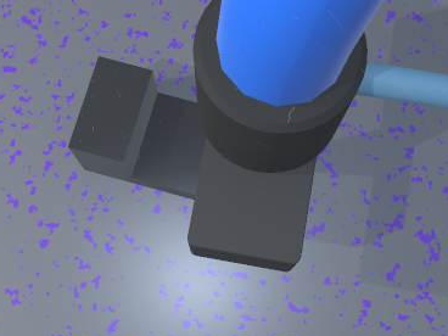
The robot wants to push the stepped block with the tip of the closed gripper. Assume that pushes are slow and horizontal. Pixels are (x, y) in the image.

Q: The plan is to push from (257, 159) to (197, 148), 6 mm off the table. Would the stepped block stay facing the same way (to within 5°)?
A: Yes
